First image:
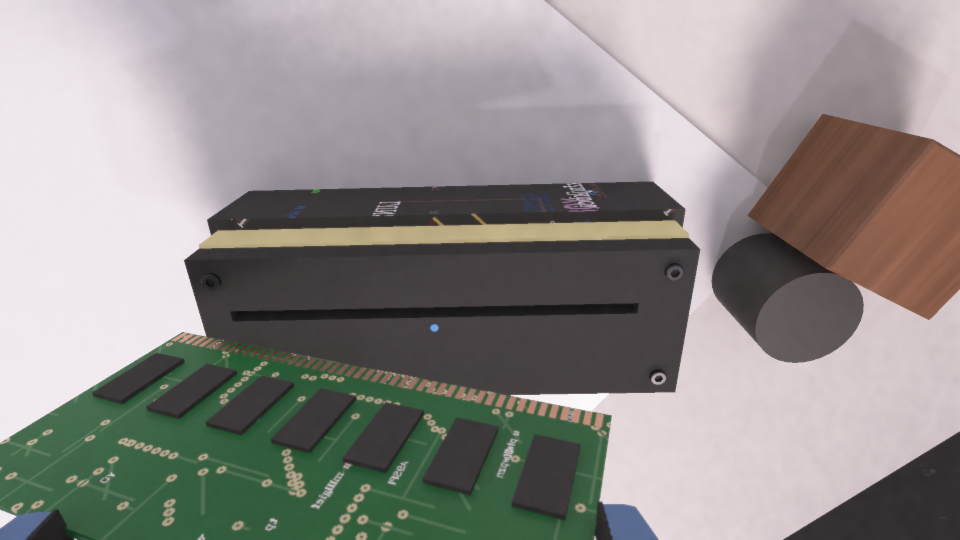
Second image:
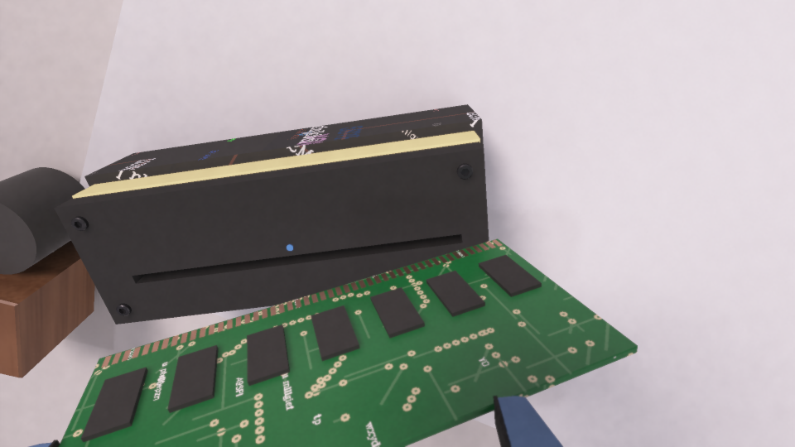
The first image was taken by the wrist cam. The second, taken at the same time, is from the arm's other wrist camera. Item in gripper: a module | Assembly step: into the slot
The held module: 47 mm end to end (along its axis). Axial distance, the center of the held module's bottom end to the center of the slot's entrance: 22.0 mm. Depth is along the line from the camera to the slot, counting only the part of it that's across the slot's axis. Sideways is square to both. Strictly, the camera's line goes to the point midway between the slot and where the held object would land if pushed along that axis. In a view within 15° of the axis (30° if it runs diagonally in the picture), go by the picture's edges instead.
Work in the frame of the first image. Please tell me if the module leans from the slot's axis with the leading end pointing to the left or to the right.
Right
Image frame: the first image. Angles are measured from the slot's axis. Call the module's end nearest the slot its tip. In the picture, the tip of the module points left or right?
right
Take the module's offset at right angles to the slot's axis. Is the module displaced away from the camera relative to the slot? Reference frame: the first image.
Yes
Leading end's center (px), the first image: [367, 370]
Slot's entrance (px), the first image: [433, 312]
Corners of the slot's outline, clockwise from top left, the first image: [235, 311], [633, 303], [631, 313], [238, 321]
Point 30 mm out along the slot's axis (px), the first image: [420, 389]
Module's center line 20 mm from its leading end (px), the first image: [309, 434]
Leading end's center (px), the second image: [320, 294]
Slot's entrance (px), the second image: [293, 259]
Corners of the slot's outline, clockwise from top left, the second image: [136, 275], [456, 234], [457, 243], [140, 283]
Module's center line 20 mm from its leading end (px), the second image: [336, 344]
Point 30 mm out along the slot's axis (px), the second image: [265, 323]
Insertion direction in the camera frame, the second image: [0.00, -0.42, 0.91]
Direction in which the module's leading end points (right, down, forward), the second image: [-0.31, -0.37, 0.87]
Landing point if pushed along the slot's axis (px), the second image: [332, 251]
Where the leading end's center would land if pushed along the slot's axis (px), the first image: [384, 317]
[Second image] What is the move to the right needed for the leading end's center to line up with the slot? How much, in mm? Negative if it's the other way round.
-10.0
